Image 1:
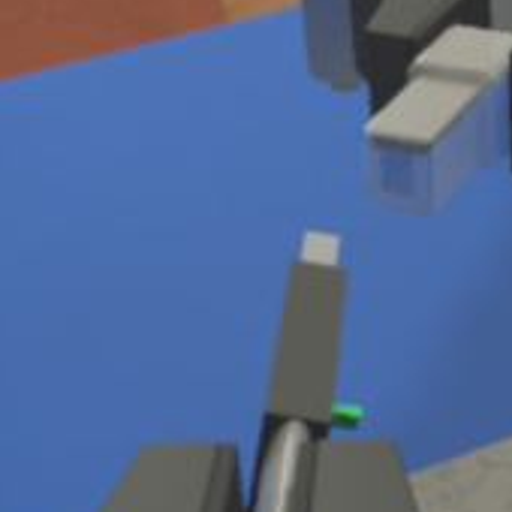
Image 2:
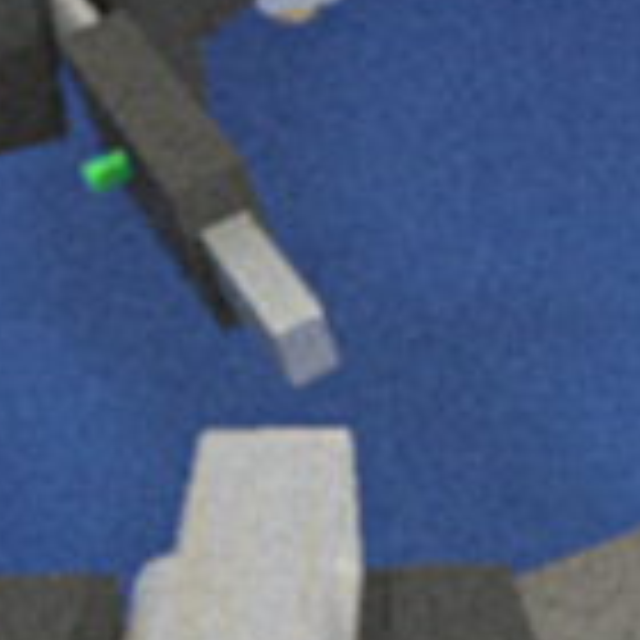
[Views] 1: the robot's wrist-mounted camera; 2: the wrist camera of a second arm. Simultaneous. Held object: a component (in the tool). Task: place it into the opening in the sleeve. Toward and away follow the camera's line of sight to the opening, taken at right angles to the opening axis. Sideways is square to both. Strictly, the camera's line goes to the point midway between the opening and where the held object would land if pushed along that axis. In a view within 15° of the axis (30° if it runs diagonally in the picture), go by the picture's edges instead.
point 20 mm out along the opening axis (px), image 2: x=307, y=321
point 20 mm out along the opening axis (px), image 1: x=303, y=272
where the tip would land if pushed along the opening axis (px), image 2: x=286, y=500
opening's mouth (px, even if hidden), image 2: x=281, y=500

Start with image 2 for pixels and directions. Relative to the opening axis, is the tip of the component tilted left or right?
right

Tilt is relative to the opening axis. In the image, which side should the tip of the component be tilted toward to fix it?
Left
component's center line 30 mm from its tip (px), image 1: x=293, y=428
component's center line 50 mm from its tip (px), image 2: x=61, y=18

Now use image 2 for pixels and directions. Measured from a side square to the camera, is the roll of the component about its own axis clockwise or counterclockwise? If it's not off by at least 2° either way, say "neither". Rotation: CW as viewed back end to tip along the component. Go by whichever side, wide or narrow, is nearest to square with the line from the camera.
counterclockwise
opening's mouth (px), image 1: x=397, y=174
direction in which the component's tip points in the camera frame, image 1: [0.02, -0.53, 0.85]

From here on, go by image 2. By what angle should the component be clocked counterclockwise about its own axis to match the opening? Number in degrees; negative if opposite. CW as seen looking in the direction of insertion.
13

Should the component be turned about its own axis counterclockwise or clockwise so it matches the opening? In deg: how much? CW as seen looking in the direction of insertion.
counterclockwise, 13°
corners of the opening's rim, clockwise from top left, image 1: x=379, y=149, x=412, y=156, x=414, y=199, x=382, y=192

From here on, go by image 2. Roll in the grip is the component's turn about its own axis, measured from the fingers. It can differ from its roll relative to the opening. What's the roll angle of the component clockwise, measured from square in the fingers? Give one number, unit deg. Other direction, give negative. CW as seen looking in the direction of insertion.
13
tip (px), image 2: x=307, y=349
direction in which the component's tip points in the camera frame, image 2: [0.43, 0.52, -0.74]
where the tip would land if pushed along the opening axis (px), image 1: x=395, y=174
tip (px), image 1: x=319, y=253

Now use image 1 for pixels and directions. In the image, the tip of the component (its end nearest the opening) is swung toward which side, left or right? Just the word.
left

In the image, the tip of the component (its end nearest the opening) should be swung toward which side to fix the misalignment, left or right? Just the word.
right
